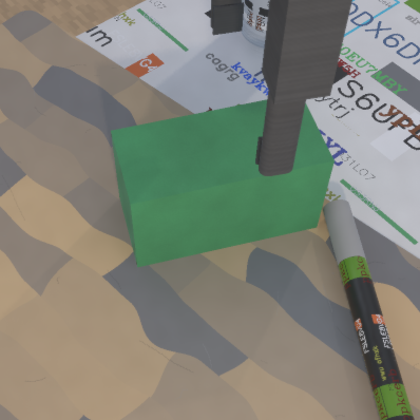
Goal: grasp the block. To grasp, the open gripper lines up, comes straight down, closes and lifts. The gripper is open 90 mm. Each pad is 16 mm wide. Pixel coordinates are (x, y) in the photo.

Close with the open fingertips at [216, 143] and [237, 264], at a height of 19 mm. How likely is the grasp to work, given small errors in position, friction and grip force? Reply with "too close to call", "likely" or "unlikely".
likely
